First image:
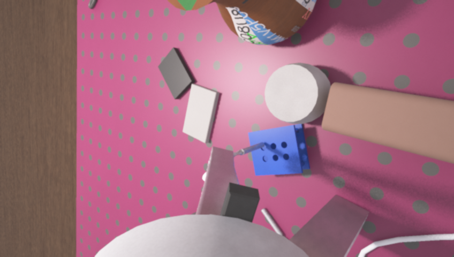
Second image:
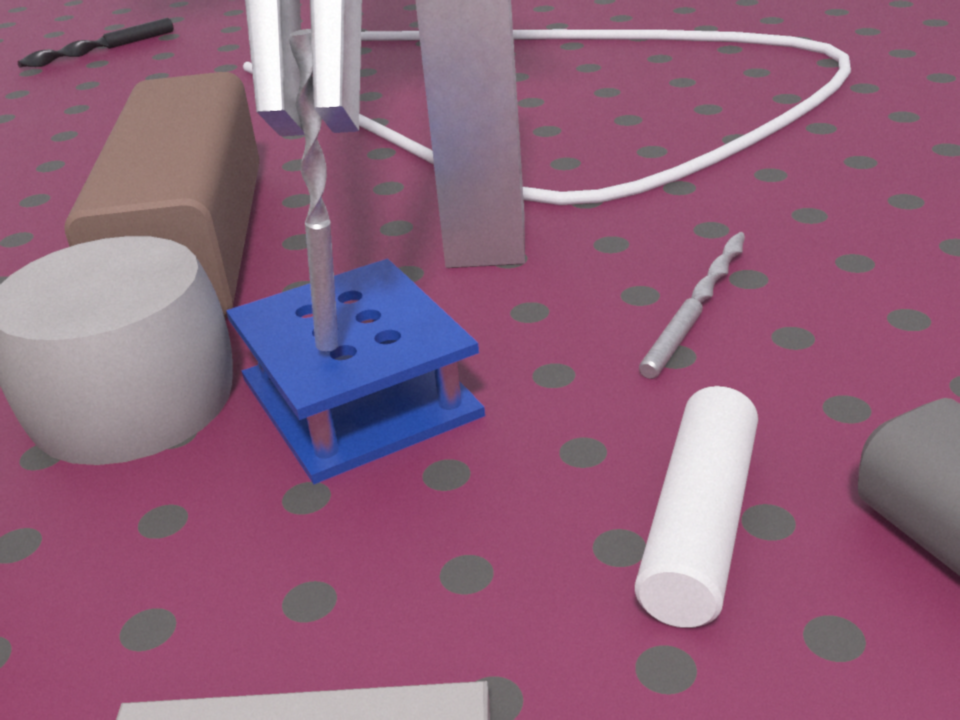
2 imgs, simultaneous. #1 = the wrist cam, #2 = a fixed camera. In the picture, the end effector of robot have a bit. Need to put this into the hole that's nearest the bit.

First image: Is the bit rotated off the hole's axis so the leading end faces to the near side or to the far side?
near side
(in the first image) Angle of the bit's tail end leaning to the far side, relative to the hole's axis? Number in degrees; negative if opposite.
6
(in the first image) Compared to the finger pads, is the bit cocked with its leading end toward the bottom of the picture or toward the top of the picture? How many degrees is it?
6° up
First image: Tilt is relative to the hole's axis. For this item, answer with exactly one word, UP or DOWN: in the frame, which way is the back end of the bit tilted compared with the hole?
DOWN
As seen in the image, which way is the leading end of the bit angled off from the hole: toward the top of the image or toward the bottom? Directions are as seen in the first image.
top
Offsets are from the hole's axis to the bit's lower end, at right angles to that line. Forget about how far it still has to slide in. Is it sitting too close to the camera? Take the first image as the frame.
Yes
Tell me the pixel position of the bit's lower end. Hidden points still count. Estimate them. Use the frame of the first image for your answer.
(262, 144)
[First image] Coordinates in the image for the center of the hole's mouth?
(263, 147)
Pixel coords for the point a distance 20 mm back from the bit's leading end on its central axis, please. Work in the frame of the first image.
(248, 149)
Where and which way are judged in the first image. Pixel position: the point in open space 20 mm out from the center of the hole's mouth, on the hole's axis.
(251, 150)
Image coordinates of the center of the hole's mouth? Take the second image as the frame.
(343, 352)
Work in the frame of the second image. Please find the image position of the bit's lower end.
(327, 346)
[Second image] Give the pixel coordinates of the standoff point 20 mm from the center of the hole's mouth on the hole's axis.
(327, 267)
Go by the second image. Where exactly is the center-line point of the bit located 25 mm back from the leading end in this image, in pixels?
(319, 240)
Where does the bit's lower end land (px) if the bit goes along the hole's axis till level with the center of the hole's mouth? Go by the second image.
(328, 354)
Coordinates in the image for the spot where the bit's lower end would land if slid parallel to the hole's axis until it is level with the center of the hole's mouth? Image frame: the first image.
(263, 144)
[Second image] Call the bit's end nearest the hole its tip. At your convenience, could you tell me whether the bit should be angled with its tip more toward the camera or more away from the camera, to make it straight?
Toward
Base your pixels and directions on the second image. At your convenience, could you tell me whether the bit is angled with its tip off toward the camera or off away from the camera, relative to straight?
Away
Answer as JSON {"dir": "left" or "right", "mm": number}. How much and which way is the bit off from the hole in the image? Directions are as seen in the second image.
{"dir": "left", "mm": 3.0}
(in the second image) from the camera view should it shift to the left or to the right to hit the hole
to the right
